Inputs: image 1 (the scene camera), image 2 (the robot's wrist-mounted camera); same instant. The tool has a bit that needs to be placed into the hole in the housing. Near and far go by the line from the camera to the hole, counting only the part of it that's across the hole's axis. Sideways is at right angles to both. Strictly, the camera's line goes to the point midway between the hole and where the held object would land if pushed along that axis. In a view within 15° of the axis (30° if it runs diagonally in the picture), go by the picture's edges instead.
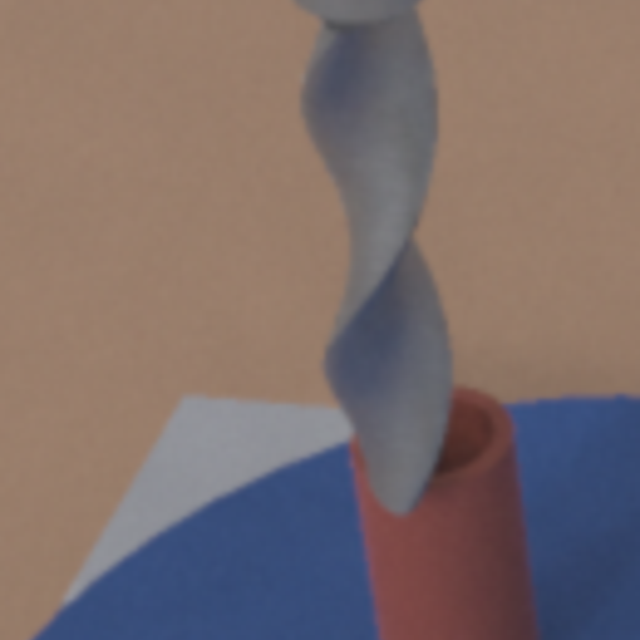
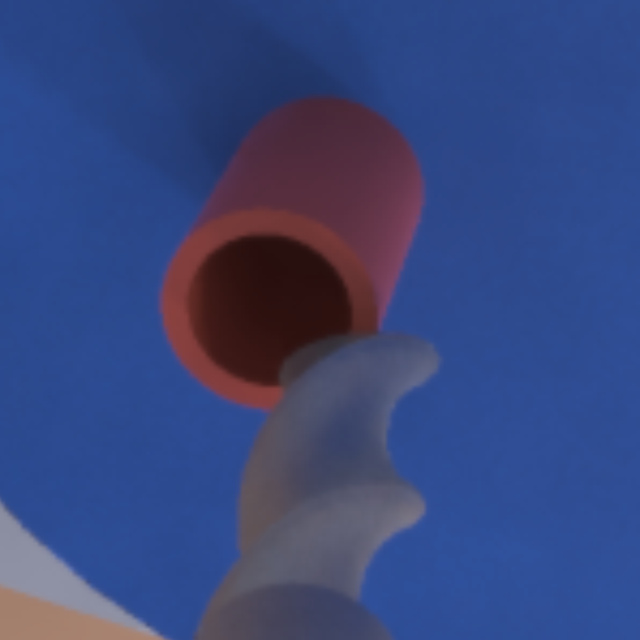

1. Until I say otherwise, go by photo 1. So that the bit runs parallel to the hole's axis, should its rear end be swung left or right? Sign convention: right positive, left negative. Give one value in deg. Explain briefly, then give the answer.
Leading end at (395, 472)
30 mm back along its center line: (375, 193)
If it were straight, that would be at (352, 180)
The difference has a component of 21.5 px right
At about 12.82 px/mm, that's 21.5 / 12.82 = 1.7 mm
Its rear end leans asin(1.7 / 30) = 3° that way, so its leading end points left
=> -3
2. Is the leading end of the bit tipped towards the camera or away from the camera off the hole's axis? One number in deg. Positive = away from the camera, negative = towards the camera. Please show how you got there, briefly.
If it were straight, the bit would be seen about 51° from end-on
It's seen about 47° from end-on
Its rear end leans 51 - 47 = 4° towards the camera, so its leading end points away from the camera
=> 4
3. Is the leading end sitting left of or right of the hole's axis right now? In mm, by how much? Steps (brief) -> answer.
Leading end at (395, 472), hole at (432, 436)
Gap along the axis ≈ 1.5 mm
Pushed straight in, it lands at (397, 485)
Its miss has a component of 41.4 px left
Scale that way ≈ 11.78 px/mm
Offset = 41.4 / 11.78 = 3.5 mm
=> 3.5 mm left
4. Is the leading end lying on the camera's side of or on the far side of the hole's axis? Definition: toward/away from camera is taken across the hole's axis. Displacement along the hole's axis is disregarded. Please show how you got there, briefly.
Photo 1: leading end at (395, 472), hole at (432, 436)
Photo 2: leading end at (360, 366), hole at (269, 311)
Let g be the gap along the axis, d the offset away from photo 1's camera, and s the offset to the right in photo 1
s ≈ -3.5 mm
In photo 1 it looks -2.5 mm out along the axis: 0.78 g + 0.62 d + 0.01 s = -2.5
In photo 2 it looks 6.9 mm across the axis (right is positive): -0.88 d - 0.47 s = 6.9
Solving: g = 1.6 mm, d = -6.0 mm
=> Camera's side
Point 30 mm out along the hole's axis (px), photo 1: (392, 150)
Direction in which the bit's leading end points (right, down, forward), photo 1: [-0.05, 0.83, 0.55]
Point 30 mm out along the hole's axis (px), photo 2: (182, 496)
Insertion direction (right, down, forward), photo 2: [-0.04, -0.38, 0.92]
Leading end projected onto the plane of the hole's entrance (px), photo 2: (363, 358)
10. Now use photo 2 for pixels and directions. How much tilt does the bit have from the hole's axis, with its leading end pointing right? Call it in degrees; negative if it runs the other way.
-2
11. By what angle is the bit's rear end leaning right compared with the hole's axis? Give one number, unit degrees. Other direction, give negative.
2
